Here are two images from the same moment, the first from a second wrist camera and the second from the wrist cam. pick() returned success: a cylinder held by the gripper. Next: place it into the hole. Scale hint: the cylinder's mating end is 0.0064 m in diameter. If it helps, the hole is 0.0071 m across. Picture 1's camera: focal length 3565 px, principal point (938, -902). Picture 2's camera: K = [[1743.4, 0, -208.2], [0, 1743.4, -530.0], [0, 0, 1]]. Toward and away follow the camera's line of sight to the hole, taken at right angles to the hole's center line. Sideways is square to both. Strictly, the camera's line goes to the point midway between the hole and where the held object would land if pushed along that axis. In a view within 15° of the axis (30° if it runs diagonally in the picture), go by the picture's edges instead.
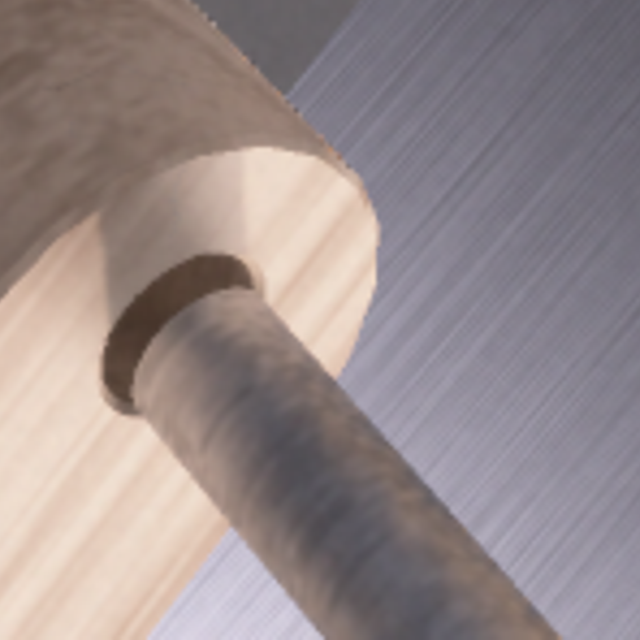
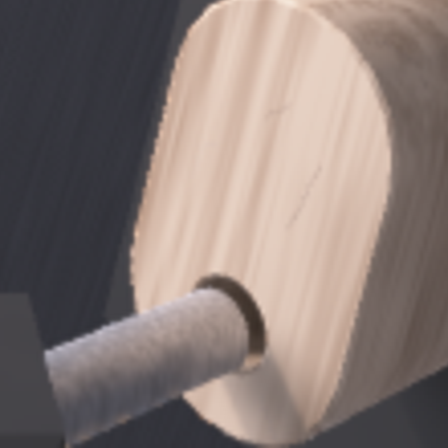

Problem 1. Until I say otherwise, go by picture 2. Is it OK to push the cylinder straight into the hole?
Yes. It's lined up and straight, so push it straight in.
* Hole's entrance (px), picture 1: (183, 333)
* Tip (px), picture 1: (202, 356)
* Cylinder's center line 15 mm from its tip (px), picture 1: (408, 599)
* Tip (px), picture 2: (216, 329)
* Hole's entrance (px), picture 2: (227, 324)
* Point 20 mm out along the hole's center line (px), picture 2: (67, 394)
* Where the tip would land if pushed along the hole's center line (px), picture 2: (228, 324)
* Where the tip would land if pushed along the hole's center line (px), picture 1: (183, 333)
